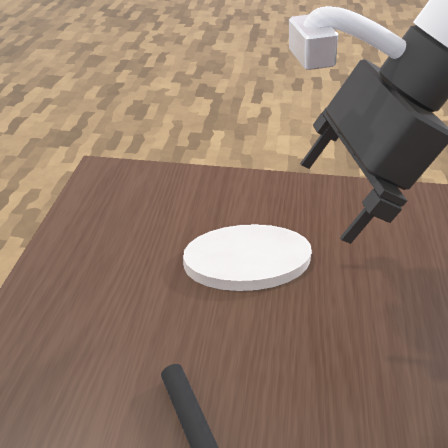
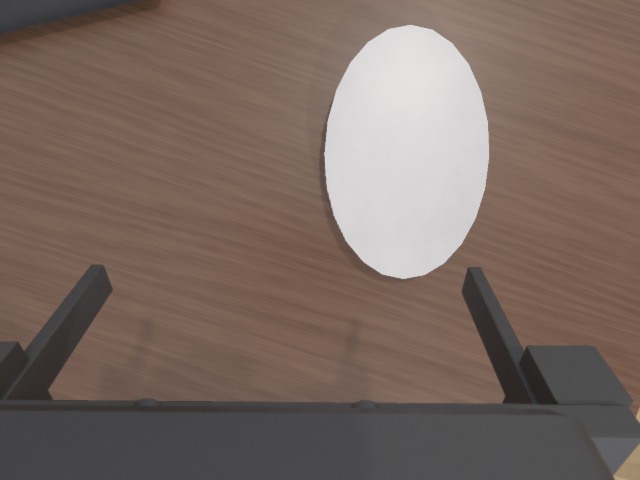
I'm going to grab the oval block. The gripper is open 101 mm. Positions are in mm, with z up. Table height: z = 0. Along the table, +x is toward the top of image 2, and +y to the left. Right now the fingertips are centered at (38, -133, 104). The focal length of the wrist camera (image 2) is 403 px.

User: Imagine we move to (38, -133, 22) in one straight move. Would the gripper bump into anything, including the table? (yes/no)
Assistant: no

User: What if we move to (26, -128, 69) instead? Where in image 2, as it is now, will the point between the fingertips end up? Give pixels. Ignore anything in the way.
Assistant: (281, 295)

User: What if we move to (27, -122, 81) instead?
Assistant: (259, 299)

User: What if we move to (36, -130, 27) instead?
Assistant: (294, 256)

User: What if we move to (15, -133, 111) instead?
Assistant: (284, 366)

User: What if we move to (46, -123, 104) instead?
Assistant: (250, 251)

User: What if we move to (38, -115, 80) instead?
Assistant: (239, 266)

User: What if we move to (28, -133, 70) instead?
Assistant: (294, 291)

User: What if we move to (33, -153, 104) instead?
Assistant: (354, 298)
